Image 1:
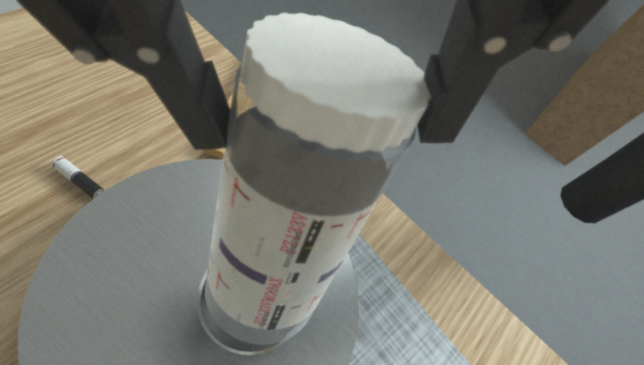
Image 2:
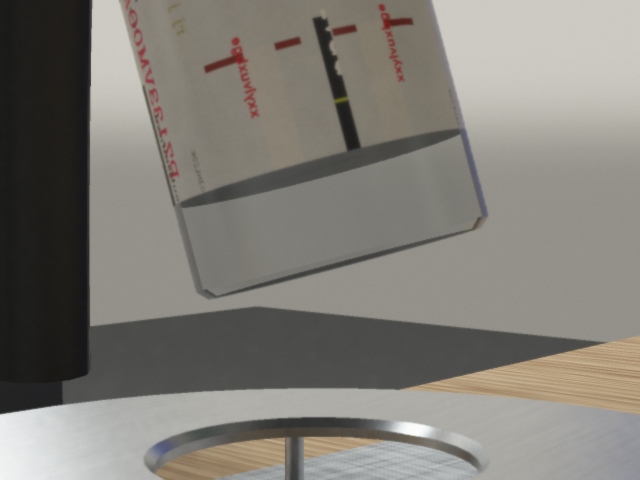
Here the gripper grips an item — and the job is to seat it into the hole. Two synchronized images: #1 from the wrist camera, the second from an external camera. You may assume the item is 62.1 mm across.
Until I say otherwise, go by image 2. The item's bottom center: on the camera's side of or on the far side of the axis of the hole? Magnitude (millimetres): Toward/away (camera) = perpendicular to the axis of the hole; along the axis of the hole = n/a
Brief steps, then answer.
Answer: Image 2: bottom at (344,263), hole at (317,452)
Image 1: bottom at (261,290), hole at (253,296)
Let g be the gap along the axis, d the offset away from image 2's camera, and s the offset to the right in image 2
s ≈ 5.7 mm
In image 2 it looks 38.5 mm out along the axis: 0.97 g + 0.24 d = 38.5
In image 1 it looks 3.7 mm across the axis (right is positive): 0.99 d + 0.15 s = 3.7
Solving: g = 39.0 mm, d = 2.9 mm
=> Far side, 2.9 mm
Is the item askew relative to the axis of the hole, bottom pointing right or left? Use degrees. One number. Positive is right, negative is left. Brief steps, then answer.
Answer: Bottom at (344,263)
50 mm back along its center line: (282,29)
If it were straight, that would be at (344,18)
The difference has a component of 61.8 px left
At about 4.87 px/mm, that's 61.8 / 4.87 = 12.7 mm
Its back end leans asin(12.7 / 50) = 15° that way, so its bottom points right
=> 15
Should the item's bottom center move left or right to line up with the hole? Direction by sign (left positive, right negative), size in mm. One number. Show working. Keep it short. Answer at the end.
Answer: Bottom at (344,263), hole at (317,452)
Gap along the axis ≈ 39.0 mm
Pushed straight in, it lands at (344,449)
Its miss has a component of 27.4 px right
Scale that way ≈ 4.83 px/mm
Offset = 27.4 / 4.83 = 5.7 mm
=> 5.7
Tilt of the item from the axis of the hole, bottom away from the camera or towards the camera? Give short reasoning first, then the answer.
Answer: If it were straight, the item would be seen about 86° from end-on
It's seen about 89° from end-on
Its back end leans 89 - 86 = 3° away from the camera, so its bottom points towards the camera
=> Towards
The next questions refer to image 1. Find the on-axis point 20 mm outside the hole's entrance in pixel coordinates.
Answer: (255,288)
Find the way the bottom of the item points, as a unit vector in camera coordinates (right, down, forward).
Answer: [-0.28, 0.68, 0.67]
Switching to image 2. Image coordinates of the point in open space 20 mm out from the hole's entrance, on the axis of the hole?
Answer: (317,356)
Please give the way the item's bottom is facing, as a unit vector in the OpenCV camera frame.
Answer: [0.26, 0.97, -0.01]
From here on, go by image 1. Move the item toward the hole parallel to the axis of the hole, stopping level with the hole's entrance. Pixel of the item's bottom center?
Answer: (256,305)
